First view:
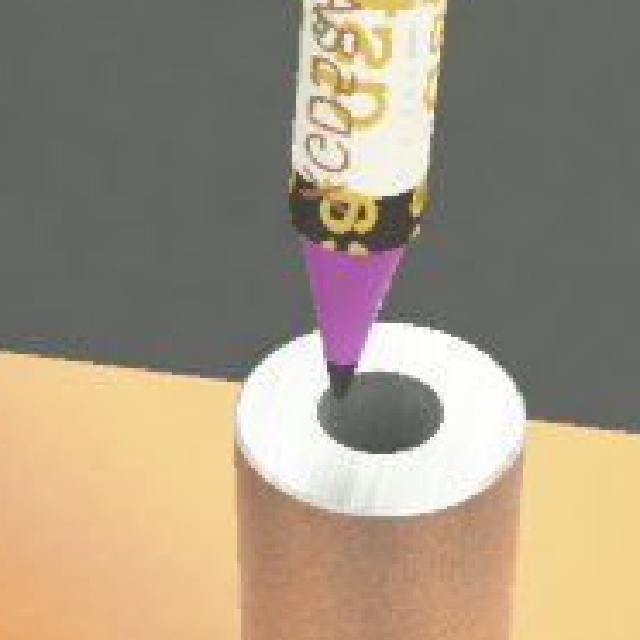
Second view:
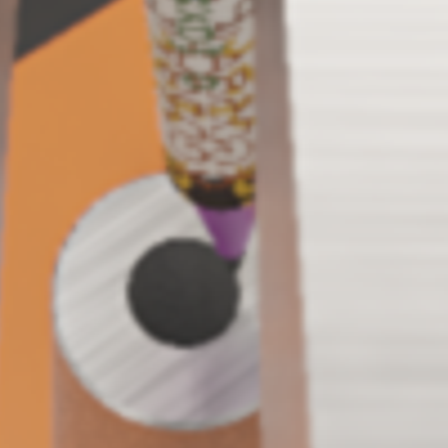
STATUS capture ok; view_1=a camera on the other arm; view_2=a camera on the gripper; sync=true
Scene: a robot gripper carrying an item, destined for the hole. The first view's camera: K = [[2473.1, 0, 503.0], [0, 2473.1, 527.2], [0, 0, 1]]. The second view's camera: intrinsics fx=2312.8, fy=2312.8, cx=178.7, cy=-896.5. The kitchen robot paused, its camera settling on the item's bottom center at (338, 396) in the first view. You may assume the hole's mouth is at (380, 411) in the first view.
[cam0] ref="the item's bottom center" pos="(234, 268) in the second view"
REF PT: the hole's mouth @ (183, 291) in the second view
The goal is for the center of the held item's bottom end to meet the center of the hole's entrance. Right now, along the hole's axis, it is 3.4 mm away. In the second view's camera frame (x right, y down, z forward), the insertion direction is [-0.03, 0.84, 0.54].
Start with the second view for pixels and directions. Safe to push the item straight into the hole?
No. Tilt the item's top 6° right, pivoting on its bottom. Shift the item 3.8 mm left. Then slide it straight in.
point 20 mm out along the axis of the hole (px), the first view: (384, 174)
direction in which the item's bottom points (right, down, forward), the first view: [-0.12, 0.77, 0.63]
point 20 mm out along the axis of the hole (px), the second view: (191, 134)
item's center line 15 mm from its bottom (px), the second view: (222, 151)
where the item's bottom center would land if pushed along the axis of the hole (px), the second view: (232, 294)
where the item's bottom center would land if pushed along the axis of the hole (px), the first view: (338, 434)
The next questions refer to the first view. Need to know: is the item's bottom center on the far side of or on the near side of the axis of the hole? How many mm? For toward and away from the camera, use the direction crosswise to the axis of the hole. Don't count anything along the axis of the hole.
2.5 mm to the near side
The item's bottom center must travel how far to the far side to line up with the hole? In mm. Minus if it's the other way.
2.5
